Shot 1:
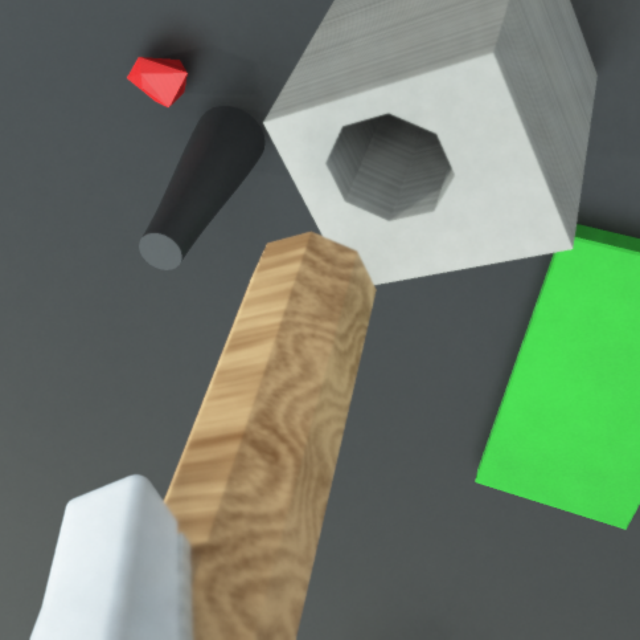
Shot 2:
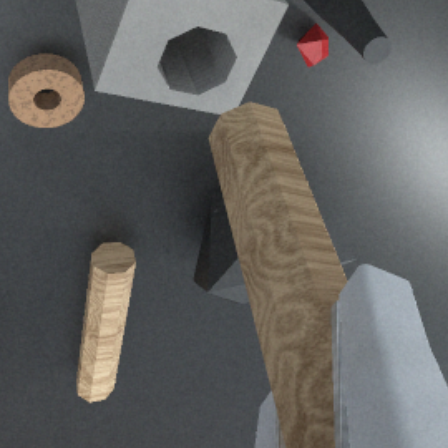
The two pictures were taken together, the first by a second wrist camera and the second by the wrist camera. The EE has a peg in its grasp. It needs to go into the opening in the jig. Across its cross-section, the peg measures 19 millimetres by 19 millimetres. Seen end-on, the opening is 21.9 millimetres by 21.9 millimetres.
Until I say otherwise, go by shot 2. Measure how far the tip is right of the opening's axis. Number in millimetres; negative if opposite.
4.2

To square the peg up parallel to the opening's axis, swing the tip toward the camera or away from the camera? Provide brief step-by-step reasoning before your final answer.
Tip at (248, 134)
50 mm back along its center line: (298, 286)
If it were straight, that would be at (320, 284)
The difference has a component of 7.5 px toward the camera
At about 2.82 px/mm, that's 7.5 / 2.82 = 2.7 mm
Its back end leans asin(2.7 / 50) = 3° that way, so its tip points away from the camera
Answer: toward

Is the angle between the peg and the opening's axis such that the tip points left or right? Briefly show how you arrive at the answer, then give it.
Tip at (248, 134)
50 mm back along its center line: (298, 286)
If it were straight, that would be at (320, 284)
The difference has a component of 20.5 px left
At about 4.99 px/mm, that's 20.5 / 4.99 = 4.1 mm
Its back end leans asin(4.1 / 50) = 5° that way, so its tip points right
Answer: right

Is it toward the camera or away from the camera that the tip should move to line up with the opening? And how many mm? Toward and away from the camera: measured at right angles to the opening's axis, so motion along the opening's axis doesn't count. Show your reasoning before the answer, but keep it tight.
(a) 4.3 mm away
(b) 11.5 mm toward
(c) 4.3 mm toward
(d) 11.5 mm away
Shot 2: tip at (248, 134), opening at (197, 62)
Shot 1: tip at (312, 283), opening at (388, 169)
Let g be the gap along the axis, d the offset away from shot 2's camera, and s the offset to the right in shot 2
s ≈ 4.2 mm
In shot 2 it looks 22.1 mm out along the axis: 0.57 g + 0.82 d - 0.02 s = 22.1
In shot 1 it looks -4.8 mm across the axis (right is positive): -0.99 d - 0.12 s = -4.8
Solving: g = 32.7 mm, d = 4.3 mm
Answer: c

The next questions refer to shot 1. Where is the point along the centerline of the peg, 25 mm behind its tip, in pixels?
(281, 384)

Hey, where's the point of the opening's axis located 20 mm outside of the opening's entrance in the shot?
(363, 233)

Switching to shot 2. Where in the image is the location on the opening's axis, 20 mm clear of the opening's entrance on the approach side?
(215, 101)

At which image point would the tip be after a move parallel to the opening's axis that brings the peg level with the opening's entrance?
(216, 67)

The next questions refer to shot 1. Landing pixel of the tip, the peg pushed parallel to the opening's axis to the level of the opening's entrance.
(358, 175)

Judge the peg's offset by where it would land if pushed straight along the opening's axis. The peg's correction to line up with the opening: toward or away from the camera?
Toward

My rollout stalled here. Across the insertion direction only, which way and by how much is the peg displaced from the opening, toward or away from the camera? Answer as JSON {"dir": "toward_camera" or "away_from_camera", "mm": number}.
{"dir": "away_from_camera", "mm": 3.7}
